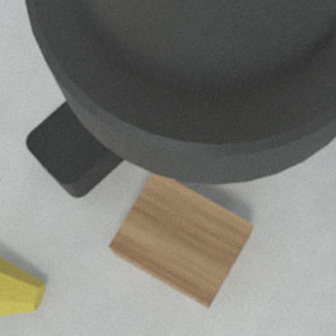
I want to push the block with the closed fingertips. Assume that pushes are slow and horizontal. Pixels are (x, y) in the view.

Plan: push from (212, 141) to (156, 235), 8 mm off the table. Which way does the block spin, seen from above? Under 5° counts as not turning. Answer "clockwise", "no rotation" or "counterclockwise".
counterclockwise
